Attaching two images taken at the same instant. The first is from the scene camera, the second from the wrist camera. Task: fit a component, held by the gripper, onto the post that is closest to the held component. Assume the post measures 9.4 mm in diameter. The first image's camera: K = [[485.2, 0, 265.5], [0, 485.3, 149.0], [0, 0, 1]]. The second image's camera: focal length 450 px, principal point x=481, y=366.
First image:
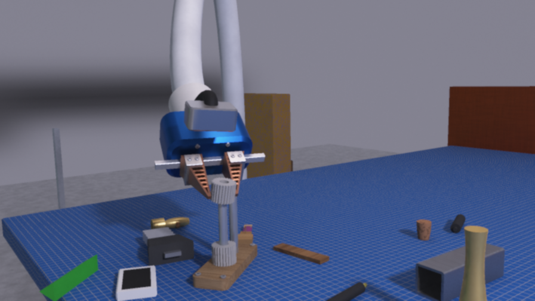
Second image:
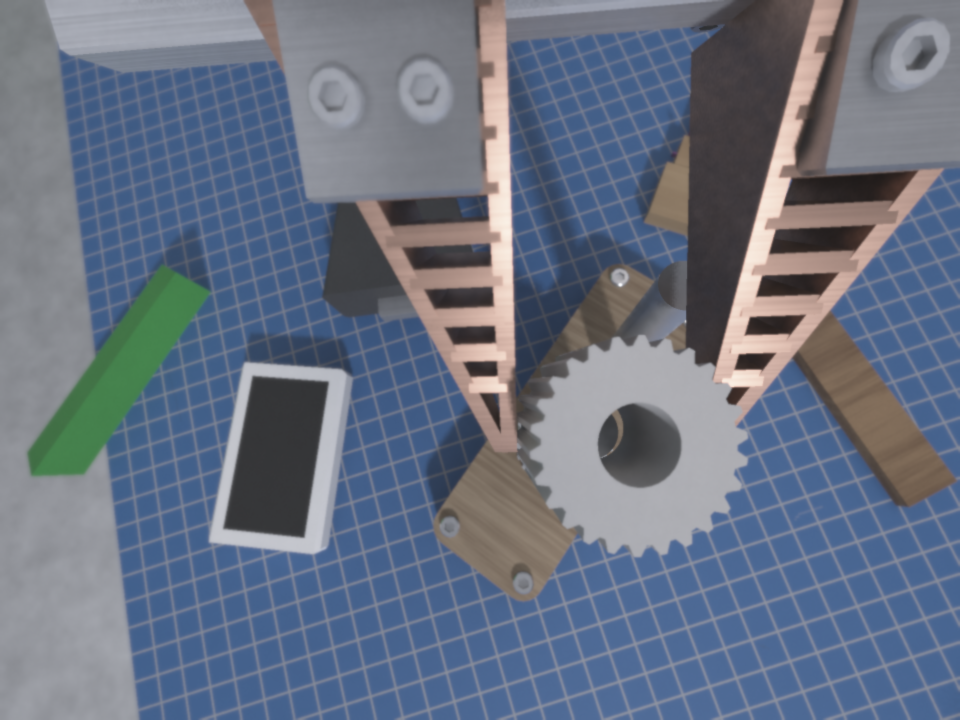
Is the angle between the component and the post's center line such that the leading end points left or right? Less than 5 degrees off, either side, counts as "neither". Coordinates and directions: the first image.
left
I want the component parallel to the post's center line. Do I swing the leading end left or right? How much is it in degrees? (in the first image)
right, 8 degrees
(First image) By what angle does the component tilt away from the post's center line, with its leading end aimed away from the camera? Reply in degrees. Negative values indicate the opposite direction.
8
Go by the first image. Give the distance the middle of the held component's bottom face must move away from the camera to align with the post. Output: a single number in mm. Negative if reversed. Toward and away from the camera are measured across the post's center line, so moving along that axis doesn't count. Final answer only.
0
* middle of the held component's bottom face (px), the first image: x=222, y=199
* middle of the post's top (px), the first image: x=222, y=203
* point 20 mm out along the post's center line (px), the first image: x=221, y=184
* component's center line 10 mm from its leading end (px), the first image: x=223, y=190
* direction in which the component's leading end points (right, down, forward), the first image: [-0.13, 0.96, 0.26]
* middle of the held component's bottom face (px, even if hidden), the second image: x=592, y=428
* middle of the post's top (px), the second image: x=589, y=430
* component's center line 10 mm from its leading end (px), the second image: x=612, y=435
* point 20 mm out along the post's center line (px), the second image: x=615, y=420
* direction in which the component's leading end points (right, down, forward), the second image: [-0.03, 0.04, 1.00]
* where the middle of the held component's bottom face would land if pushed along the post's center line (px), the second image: x=588, y=429
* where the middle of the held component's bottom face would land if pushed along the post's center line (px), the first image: x=222, y=203
